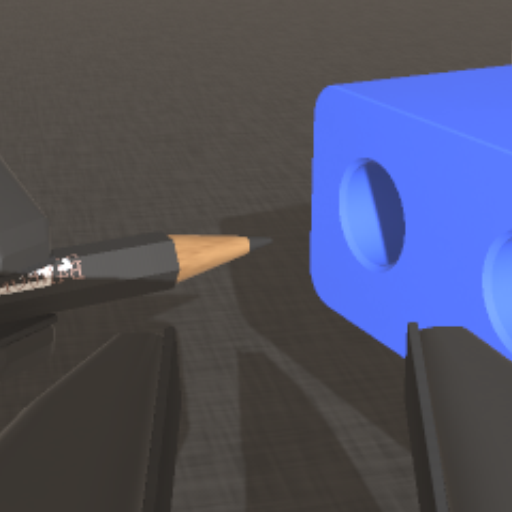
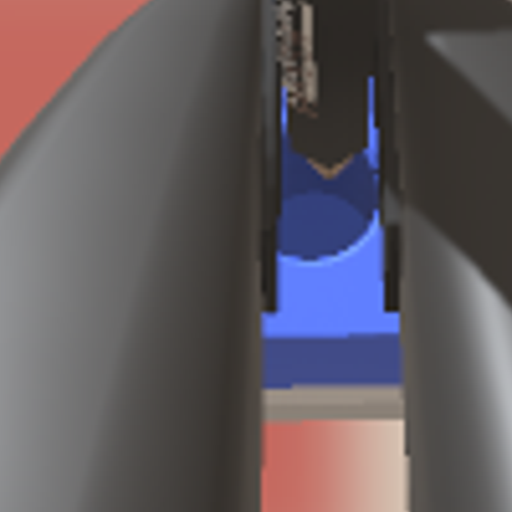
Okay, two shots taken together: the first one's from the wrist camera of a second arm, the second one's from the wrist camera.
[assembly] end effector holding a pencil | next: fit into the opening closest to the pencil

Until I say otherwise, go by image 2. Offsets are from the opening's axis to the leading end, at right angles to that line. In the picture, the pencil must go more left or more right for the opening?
More left
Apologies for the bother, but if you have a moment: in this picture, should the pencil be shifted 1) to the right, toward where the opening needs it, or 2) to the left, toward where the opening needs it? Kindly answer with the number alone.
2
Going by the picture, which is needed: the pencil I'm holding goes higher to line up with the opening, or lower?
higher
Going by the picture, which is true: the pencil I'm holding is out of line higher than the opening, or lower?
lower
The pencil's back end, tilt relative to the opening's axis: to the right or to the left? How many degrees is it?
0.0°
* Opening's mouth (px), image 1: [370, 215]
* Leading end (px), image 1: [270, 240]
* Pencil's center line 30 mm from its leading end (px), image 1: [68, 277]
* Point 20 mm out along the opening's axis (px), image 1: [250, 237]
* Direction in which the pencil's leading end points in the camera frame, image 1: [0.87, -0.11, 0.49]
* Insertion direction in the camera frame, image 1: [0.87, -0.11, 0.49]
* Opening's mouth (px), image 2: [310, 192]
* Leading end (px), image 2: [329, 176]
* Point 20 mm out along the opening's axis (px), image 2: [306, 138]
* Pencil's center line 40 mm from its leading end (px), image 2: [326, 30]
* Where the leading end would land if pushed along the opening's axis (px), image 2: [329, 213]
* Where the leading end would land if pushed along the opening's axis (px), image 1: [360, 223]
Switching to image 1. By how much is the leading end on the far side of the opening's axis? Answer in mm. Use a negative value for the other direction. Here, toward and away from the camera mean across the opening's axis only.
3.2
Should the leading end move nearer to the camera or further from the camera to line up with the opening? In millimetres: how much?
Nearer, 3.2 mm
